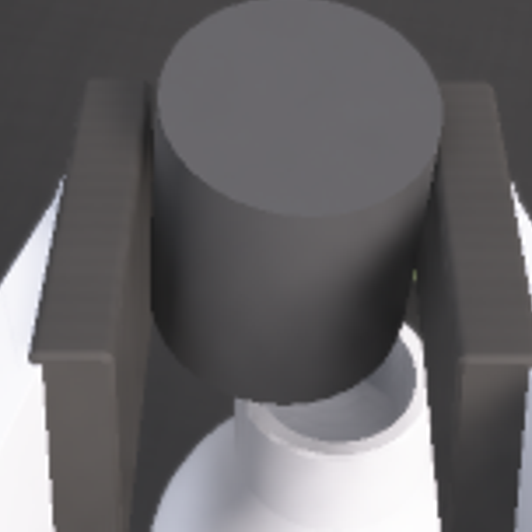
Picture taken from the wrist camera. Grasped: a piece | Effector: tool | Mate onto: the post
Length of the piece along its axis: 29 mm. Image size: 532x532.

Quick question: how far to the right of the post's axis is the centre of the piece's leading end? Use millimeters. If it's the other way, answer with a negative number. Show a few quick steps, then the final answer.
Leading end at (277, 287), post at (335, 371)
Gap along the axis ≈ 19.0 mm
Pushed straight on, it lands at (273, 411)
Its miss has a component of 59.9 px left
Scale that way ≈ 8.81 px/mm
Offset = 59.9 / 8.81 = 6.8 mm
=> -6.8
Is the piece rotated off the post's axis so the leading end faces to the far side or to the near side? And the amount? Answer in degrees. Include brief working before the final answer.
If it were straight, the piece would be seen about 43° from end-on
It's seen about 36° from end-on
Its back end leans 43 - 36 = 7° to the near side, so its leading end points to the far side
=> far side, 7°
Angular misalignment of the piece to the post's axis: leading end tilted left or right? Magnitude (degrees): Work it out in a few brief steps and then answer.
Leading end at (277, 287)
20 mm back along its center line: (293, 161)
If it were straight, that would be at (282, 142)
The difference has a component of 11.6 px right
At about 9.96 px/mm, that's 11.6 / 9.96 = 1.2 mm
Its back end leans asin(1.2 / 20) = 3° that way, so its leading end points left
=> left, 3°
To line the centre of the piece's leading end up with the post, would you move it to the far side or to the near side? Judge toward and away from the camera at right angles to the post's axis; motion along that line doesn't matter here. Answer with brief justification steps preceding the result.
Leading end at (277, 287), post at (335, 371)
Gap along the axis ≈ 19.0 mm
Pushed straight on, it lands at (273, 411)
Its miss has a component of 42.8 px to the near side
Scale that way ≈ 7.37 px/mm
Offset = 42.8 / 7.37 = 5.8 mm
=> far side
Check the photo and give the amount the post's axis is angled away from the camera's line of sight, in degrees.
41°
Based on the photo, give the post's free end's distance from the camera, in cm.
19.8 cm
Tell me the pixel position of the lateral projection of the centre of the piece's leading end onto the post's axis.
(342, 249)
